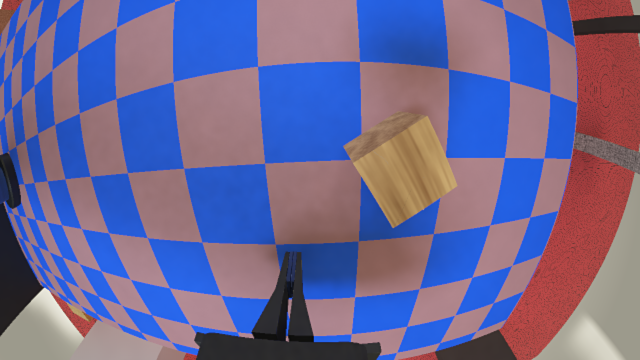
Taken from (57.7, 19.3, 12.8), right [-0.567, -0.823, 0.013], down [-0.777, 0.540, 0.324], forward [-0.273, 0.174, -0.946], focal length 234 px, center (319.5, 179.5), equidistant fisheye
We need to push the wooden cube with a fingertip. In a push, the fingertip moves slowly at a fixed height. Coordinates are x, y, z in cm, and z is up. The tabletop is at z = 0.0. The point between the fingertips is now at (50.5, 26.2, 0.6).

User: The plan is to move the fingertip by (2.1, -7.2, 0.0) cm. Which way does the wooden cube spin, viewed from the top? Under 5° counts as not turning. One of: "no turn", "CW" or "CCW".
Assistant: no turn

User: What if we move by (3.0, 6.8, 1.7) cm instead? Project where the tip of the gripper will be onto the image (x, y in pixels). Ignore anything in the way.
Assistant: (191, 283)

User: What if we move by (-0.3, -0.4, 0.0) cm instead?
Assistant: (301, 261)

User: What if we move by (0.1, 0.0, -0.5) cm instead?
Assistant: (293, 254)
